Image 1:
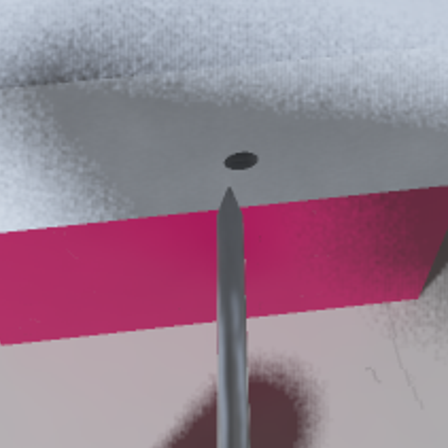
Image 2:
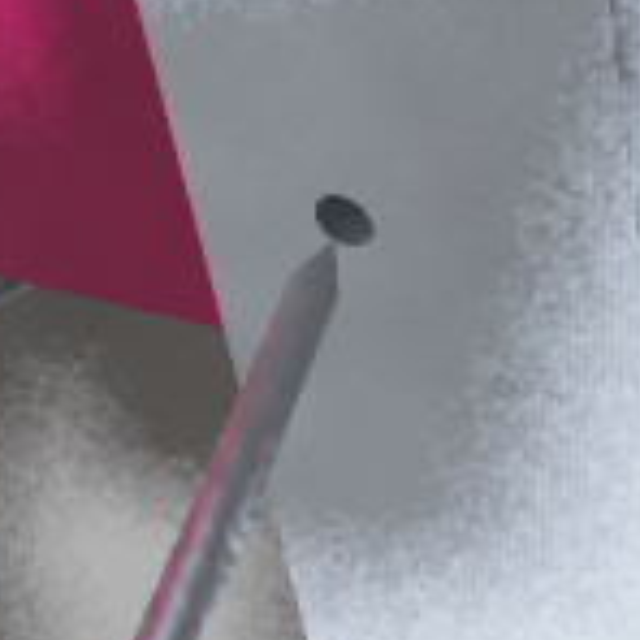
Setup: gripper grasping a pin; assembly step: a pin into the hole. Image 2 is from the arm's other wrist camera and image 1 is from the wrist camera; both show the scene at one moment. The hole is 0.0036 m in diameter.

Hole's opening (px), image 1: [241, 161]
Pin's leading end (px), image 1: [229, 188]
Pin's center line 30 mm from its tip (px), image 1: [233, 442]
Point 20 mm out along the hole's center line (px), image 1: [266, 338]
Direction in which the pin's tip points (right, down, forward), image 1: [-0.02, -0.78, 0.62]
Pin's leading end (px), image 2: [331, 245]
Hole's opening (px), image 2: [344, 221]
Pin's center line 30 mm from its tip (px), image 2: [170, 633]
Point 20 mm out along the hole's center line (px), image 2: [158, 462]
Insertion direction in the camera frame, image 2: [0.56, -0.61, 0.56]
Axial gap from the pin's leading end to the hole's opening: 0.39 cm
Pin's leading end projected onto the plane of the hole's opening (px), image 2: [365, 201]
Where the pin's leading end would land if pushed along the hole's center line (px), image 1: [224, 154]
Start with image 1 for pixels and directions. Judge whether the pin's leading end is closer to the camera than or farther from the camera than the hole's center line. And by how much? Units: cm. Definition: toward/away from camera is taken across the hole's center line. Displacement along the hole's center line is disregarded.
Closer, 0.18 cm
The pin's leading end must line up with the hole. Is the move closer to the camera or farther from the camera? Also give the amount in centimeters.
Farther, 0.18 cm
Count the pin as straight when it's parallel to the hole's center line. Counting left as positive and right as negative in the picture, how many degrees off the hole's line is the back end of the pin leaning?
5°
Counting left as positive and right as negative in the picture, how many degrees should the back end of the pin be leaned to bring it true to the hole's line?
-5°
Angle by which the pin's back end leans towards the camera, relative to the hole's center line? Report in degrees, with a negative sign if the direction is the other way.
+16
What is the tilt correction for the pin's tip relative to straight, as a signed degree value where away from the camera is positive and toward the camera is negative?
-16°
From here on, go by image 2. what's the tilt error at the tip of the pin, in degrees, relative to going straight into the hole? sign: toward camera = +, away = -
-14°
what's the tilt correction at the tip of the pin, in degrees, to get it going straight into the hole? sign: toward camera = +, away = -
+14°
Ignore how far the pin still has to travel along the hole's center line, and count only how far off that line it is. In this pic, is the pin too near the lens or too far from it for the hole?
Too near
